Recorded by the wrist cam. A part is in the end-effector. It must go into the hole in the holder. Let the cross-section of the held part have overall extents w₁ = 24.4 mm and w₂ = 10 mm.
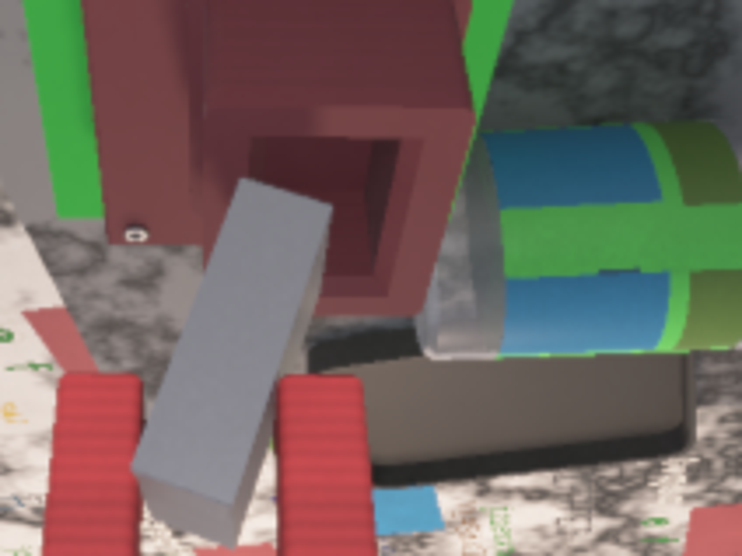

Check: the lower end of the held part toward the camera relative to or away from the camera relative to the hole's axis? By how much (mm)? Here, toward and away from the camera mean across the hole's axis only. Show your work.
Leading end at x=284, y=236, hole at x=325, y=224
Gap along the axis ≈ 6.4 mm
Pushed straight in, it lands at x=282, y=190
Its miss has a component of 35.8 px toward the camera
Scale that way ≈ 4.86 px/mm
Offset = 35.8 / 4.86 = 7.4 mm
Answer: 7.4 mm toward
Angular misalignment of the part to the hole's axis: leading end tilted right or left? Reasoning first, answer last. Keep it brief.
Leading end at x=284, y=236
30 mm back along its center line: x=192, y=495
If it were straight, that would be at x=296, y=497
The difference has a component of 106.3 px left
At about 10.11 px/mm, that's 106.3 / 10.11 = 10.5 mm
Its back end leans asin(10.5 / 30) = 20° that way, so its leading end points right
Answer: right
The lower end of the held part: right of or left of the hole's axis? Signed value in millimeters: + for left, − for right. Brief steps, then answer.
Leading end at x=284, y=236, hole at x=325, y=224
Gap along the axis ≈ 6.4 mm
Pushed straight in, it lands at x=282, y=190
Its miss has a component of 40.9 px left
Scale that way ≈ 8.4 px/mm
Offset = 40.9 / 8.4 = 4.9 mm
Answer: 4.9
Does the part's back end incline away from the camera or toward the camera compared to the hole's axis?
away
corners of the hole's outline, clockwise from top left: x=267, y=147, x=404, y=148, x=374, y=289, x=257, y=288
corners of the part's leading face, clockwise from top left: x=241, y=175, x=333, y=204, x=320, y=288, x=243, y=263
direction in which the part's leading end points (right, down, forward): [0.34, -0.81, 0.47]
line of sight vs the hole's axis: 56°
